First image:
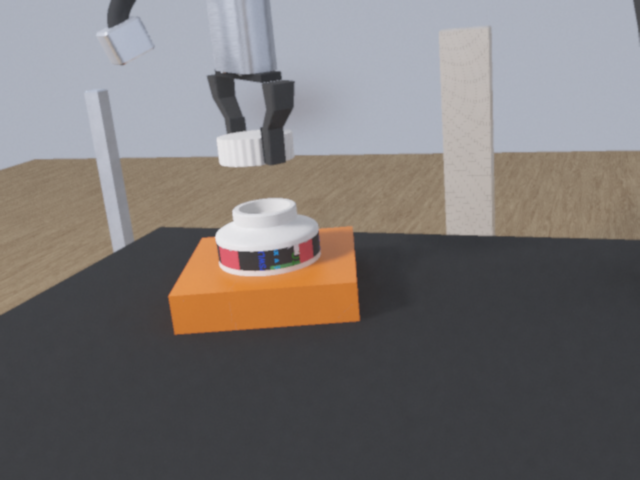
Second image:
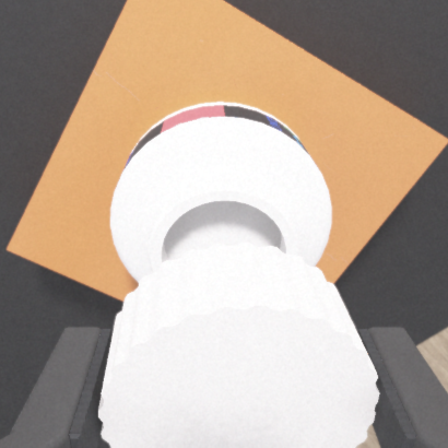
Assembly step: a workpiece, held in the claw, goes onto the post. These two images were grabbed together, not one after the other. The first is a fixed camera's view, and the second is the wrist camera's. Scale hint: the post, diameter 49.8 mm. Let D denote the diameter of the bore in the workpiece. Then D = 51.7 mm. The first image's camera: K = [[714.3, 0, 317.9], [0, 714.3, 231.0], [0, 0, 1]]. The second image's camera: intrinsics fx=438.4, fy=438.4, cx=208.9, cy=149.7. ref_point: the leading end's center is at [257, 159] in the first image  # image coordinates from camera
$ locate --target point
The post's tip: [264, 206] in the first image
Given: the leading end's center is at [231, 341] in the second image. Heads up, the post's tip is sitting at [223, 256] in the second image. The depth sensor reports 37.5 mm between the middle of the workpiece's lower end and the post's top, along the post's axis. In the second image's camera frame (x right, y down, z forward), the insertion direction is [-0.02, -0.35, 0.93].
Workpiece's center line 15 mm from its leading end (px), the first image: [255, 140]
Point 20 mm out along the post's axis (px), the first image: [261, 181]
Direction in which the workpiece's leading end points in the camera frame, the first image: [0.08, 0.96, 0.25]
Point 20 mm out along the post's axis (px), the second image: [227, 297]
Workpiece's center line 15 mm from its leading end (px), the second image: [238, 396]
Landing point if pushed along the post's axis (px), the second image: [224, 253]
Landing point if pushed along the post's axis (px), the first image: [262, 206]
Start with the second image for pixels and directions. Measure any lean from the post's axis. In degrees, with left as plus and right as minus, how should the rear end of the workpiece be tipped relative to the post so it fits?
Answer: +2°
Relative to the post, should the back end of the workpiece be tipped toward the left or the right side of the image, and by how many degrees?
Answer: Toward the left side, 2 degrees
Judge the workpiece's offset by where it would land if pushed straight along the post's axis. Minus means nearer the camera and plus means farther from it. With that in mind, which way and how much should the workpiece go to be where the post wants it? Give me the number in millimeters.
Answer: +1.2 mm
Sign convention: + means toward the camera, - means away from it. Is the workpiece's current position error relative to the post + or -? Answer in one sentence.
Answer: The error is +.
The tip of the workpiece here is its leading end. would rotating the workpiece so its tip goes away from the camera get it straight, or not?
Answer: yes
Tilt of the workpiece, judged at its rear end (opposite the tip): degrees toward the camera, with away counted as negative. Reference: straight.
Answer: -2°
